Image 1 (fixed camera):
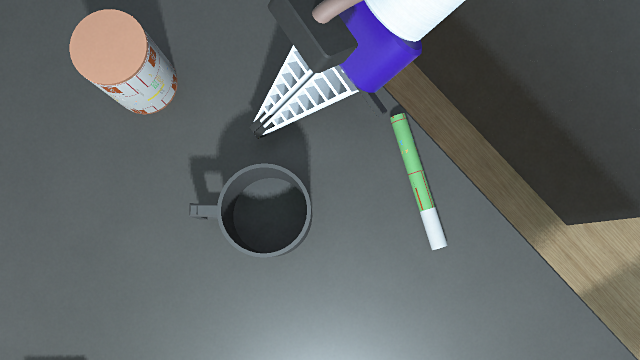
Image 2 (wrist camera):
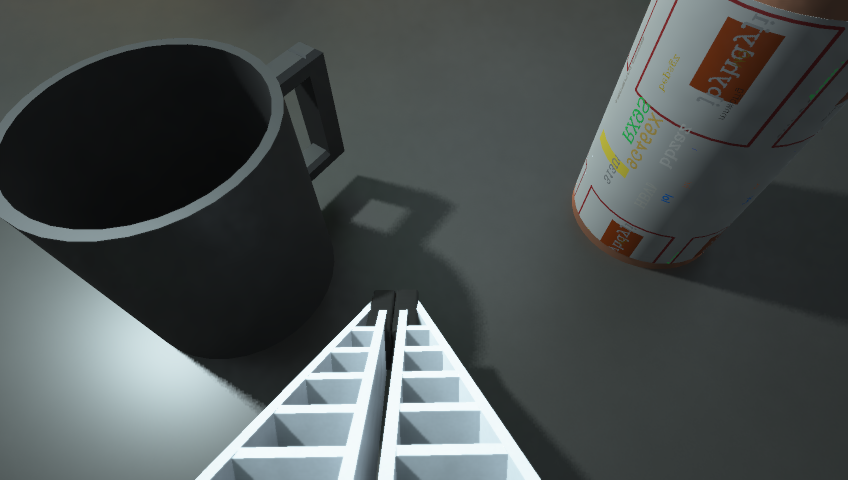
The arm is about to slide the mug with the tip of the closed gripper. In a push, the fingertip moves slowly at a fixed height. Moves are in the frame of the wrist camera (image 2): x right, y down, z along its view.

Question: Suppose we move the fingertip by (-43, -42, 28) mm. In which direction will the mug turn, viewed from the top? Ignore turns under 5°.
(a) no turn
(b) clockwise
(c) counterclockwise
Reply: c
